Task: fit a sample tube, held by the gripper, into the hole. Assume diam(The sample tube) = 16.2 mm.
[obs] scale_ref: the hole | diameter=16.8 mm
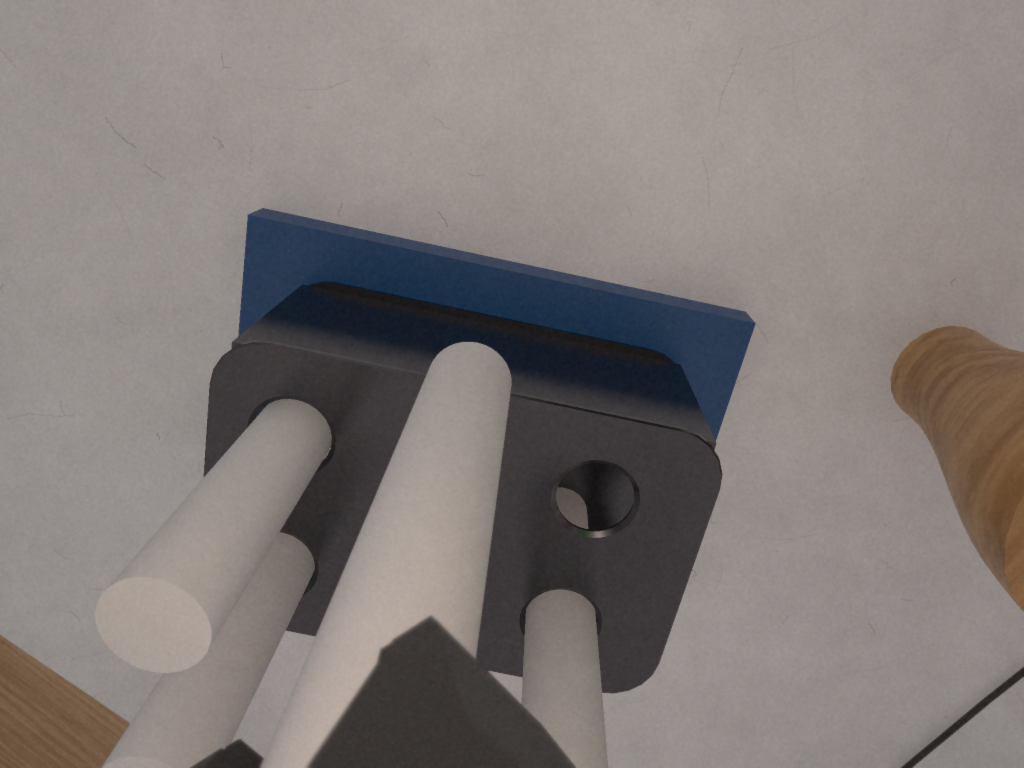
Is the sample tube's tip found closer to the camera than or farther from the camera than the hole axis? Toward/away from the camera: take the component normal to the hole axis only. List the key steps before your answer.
Tip at (470, 379), hole at (595, 499)
Gap along the axis ≈ 6.5 mm
Pushed straight in, it lands at (473, 368)
Its miss has a component of 125.7 px closer to the camera
Scale that way ≈ 4.38 px/mm
Offset = 125.7 / 4.38 = 28.7 mm
Final answer: closer

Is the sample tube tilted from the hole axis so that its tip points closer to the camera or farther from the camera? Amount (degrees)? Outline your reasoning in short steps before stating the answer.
Tip at (470, 379)
50 mm back along its center line: (433, 514)
If it were straight, that would be at (433, 514)
The difference has a component of 0.0 px closer to the camera
At about 6.53 px/mm, that's 0.0 / 6.53 = 0.0 mm
Its back end leans asin(0.0 / 50) = 0° that way
Final answer: 0°
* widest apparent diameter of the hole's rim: 79 px
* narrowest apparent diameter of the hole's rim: 68 px
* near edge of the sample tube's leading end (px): (470, 344)
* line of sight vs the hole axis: 30°
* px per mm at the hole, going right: 4.7
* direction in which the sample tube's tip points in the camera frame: [0.05, -0.36, 0.93]
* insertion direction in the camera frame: [0.05, -0.36, 0.93]
